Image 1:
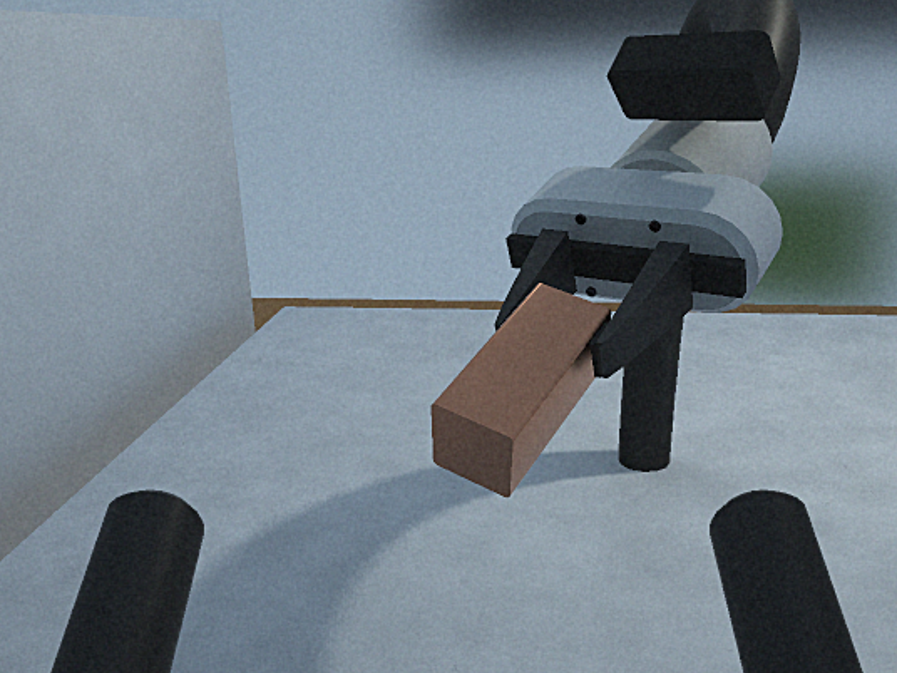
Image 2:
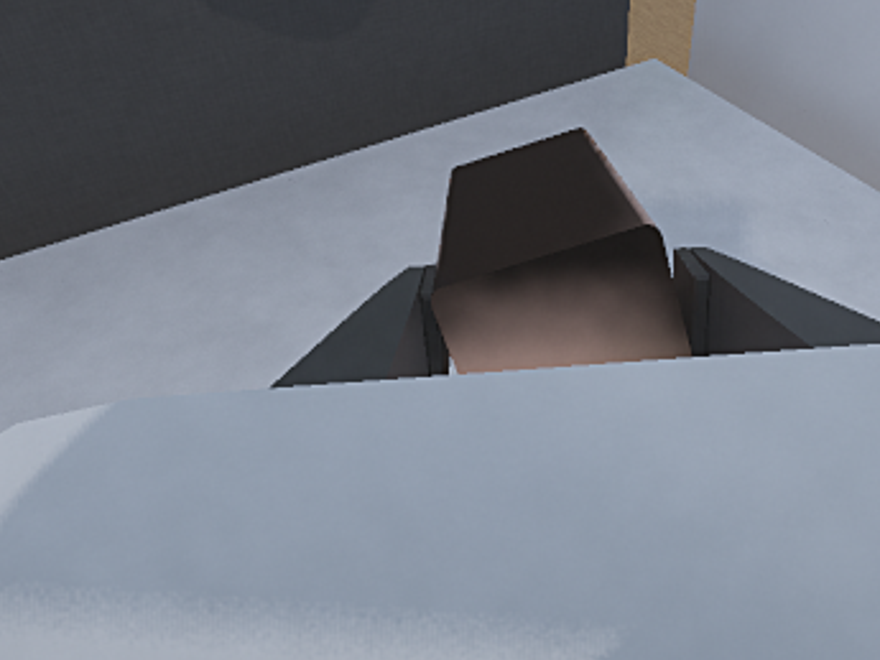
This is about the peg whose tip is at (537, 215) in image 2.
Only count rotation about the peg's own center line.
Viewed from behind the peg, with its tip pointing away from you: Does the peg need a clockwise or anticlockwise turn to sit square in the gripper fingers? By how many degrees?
14.0 degrees clockwise

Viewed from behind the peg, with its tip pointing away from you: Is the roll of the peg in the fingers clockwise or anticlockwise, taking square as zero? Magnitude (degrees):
14.0 degrees anticlockwise

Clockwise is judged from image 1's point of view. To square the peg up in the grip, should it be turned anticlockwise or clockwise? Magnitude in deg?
14.0 degrees anticlockwise

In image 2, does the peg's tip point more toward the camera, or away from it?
Away

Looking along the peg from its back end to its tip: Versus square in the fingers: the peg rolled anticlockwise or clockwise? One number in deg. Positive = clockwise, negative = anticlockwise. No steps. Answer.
-14.0
